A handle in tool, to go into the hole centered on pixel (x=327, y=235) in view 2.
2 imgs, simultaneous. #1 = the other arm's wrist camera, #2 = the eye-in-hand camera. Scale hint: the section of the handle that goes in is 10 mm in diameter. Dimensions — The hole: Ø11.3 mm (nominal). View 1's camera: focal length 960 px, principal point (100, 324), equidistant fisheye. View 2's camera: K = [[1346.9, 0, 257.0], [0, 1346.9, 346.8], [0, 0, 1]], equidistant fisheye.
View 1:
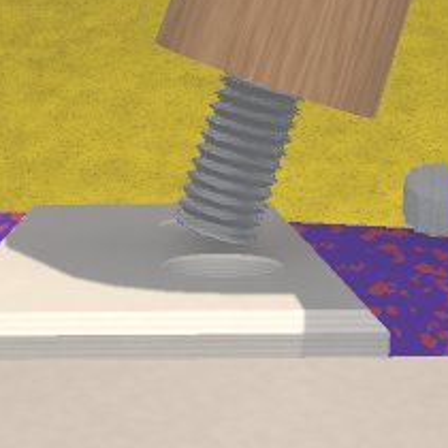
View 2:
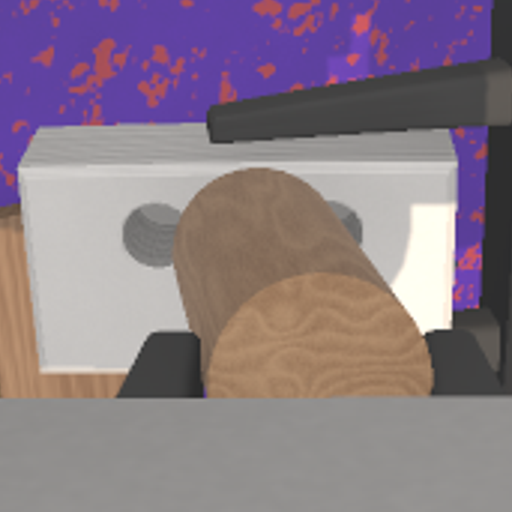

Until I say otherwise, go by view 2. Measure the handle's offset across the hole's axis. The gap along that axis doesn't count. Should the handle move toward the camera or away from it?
toward
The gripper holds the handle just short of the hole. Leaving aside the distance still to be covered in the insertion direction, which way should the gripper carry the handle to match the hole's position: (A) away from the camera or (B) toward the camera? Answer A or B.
B
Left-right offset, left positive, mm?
12.1 mm
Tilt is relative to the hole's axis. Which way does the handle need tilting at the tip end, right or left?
Right
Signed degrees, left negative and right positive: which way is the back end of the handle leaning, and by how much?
+4.6°
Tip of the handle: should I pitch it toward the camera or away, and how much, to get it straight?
Toward, 18.6°
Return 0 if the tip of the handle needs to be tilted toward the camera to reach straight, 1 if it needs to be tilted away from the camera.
0
